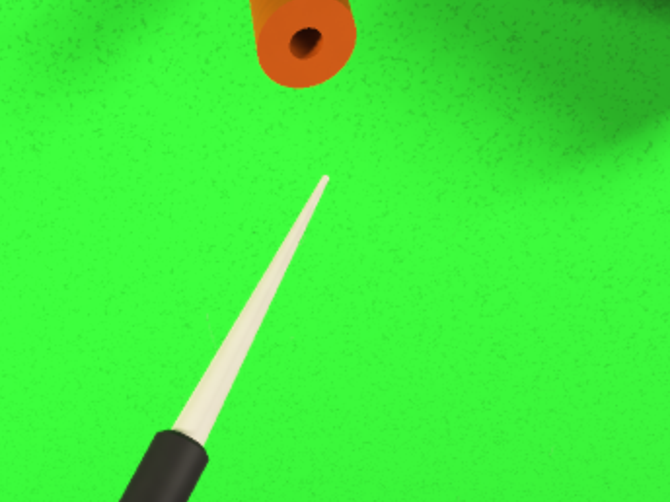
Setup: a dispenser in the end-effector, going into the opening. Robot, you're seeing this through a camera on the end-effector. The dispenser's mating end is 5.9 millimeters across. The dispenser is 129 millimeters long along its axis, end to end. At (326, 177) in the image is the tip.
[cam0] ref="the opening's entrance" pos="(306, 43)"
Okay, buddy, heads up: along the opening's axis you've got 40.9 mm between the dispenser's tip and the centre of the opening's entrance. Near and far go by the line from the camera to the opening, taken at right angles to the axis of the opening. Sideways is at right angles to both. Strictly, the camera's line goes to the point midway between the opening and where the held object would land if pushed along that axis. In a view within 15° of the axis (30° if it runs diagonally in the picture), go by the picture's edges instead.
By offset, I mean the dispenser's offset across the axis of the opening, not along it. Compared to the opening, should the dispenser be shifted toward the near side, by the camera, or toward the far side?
Toward the near side, 1.3 mm.
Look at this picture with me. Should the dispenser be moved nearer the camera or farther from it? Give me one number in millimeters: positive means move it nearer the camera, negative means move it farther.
+1.3 mm
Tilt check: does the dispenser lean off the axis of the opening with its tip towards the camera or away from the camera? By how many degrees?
Towards, 10 deg
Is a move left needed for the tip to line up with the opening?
No
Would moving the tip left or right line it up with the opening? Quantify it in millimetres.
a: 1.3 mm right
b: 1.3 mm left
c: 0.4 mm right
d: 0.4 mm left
a
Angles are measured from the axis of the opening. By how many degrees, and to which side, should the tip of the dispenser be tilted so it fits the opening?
32° to the left
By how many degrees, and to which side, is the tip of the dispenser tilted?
32° to the right
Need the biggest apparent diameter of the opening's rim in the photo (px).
36 px
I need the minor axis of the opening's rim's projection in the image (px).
30 px
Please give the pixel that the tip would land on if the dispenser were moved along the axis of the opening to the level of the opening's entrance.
(301, 51)
